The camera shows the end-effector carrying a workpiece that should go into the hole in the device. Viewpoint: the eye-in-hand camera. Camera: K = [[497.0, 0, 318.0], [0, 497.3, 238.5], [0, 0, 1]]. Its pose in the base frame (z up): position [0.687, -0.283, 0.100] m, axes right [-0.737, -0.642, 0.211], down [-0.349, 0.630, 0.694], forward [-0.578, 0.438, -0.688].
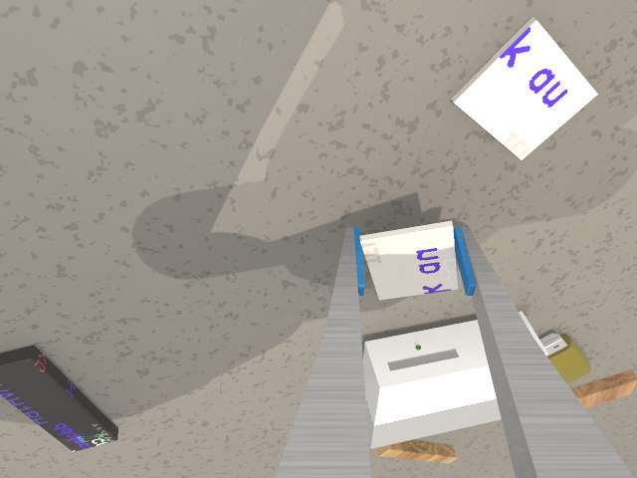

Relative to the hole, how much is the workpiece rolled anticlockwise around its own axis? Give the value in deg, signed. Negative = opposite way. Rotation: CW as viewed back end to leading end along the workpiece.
-13
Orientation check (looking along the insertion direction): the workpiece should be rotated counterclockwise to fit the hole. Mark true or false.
True
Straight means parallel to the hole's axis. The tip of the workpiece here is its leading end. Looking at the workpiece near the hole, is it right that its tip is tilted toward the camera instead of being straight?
No
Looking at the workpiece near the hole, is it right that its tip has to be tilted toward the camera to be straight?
Yes
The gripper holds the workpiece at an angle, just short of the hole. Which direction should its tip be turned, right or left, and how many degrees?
Left, 11 degrees
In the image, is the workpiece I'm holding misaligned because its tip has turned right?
Yes
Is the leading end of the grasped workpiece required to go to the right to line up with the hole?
yes
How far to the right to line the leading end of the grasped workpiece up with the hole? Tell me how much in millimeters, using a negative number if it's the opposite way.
7
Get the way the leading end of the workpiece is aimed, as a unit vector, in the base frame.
[-0.84, 0.54, -0.08]
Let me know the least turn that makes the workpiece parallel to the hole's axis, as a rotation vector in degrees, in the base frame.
[3, 3, -15]
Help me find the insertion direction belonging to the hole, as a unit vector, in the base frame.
[-0.67, 0.75, 0.00]
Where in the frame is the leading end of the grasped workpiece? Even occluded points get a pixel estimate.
[417, 292]
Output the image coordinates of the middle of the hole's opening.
[423, 359]
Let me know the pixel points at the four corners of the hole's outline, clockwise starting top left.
[386, 361], [454, 347], [459, 357], [390, 371]
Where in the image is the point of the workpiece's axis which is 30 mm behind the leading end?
[406, 235]
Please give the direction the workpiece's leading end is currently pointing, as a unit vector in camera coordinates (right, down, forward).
[0.25, 0.58, 0.77]
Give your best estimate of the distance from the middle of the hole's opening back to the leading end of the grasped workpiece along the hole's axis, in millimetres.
36 mm
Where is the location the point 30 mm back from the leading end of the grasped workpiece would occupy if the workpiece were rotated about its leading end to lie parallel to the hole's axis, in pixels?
[432, 221]
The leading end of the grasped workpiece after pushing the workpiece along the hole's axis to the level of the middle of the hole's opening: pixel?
[404, 355]
